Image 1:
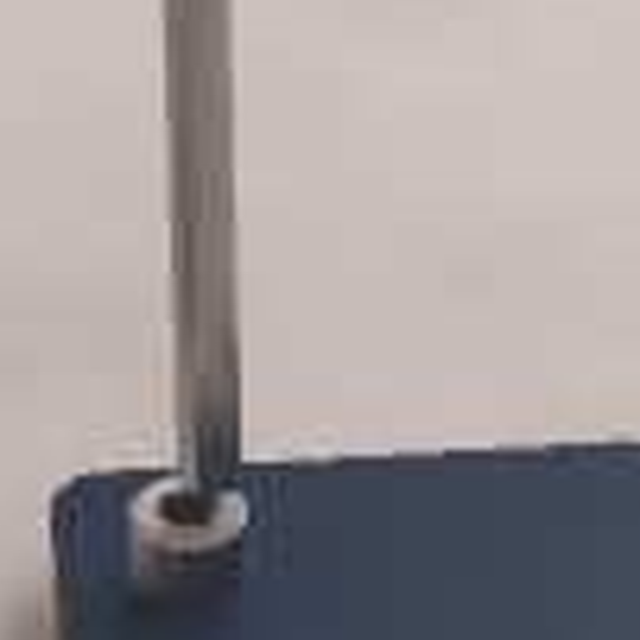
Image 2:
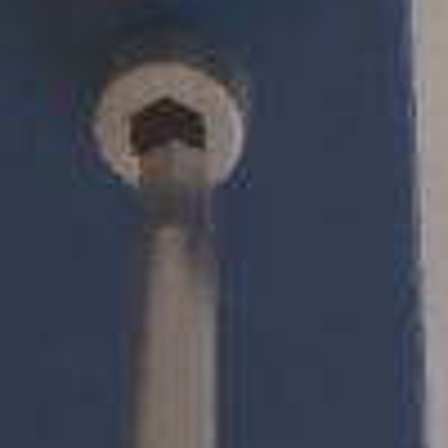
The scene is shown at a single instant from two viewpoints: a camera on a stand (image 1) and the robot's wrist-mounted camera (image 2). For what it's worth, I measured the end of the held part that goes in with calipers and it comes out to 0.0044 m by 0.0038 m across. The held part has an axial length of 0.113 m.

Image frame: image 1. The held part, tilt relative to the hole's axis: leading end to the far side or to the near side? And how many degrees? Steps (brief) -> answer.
If it were straight, the held part would be seen about 53° from end-on
It's seen about 59° from end-on
Its rear end leans 59 - 53 = 6° to the far side, so its leading end points to the near side
So: 6° to the near side

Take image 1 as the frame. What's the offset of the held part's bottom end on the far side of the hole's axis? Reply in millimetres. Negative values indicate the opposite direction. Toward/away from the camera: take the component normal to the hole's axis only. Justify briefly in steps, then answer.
Image 1: leading end at [210, 483], hole at [188, 507]
Image 2: leading end at [175, 173], hole at [167, 134]
Let g be the gap along the axis, d the offset away from image 1's camera, and s the offset to the right in image 1
s ≈ 1.5 mm
In image 1 it looks 1.6 mm out along the axis: 0.8 g + 0.6 d = 1.6
In image 2 it looks 0.9 mm across the axis (right is positive): 0.97 d + 0.23 s = 0.9
Solving: g = 1.6 mm, d = 0.6 mm
So: 0.6
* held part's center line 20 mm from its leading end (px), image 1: [202, 219]
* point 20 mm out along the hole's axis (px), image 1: [180, 260]
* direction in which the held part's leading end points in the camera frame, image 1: [0.07, 0.91, 0.41]
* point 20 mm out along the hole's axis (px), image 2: [119, 320]
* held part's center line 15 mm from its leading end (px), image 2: [171, 312]
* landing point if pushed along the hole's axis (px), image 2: [178, 160]
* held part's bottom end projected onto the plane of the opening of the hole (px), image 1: [210, 501]

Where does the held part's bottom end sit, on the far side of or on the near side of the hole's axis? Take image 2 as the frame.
far side
